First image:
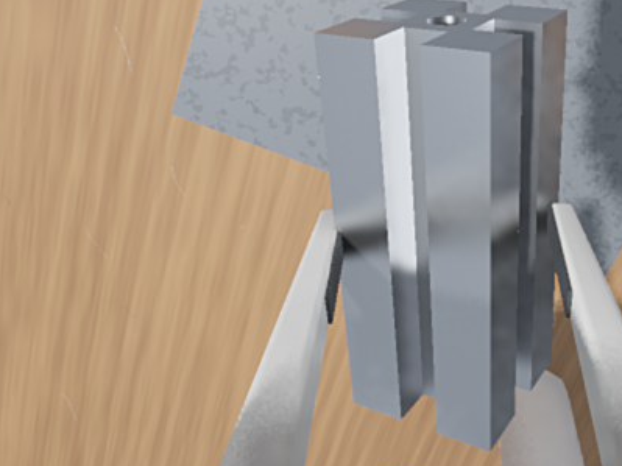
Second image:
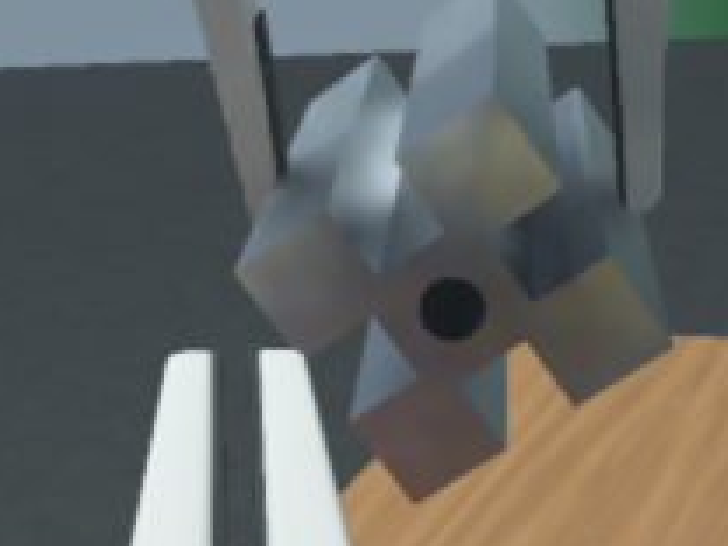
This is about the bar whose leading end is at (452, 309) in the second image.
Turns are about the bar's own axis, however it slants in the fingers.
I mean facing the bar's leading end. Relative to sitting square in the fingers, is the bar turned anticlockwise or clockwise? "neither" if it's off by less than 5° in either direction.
Anticlockwise
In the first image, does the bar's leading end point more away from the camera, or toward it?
Away
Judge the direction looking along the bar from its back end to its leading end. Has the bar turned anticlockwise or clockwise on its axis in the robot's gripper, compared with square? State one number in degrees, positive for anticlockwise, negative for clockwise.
-29
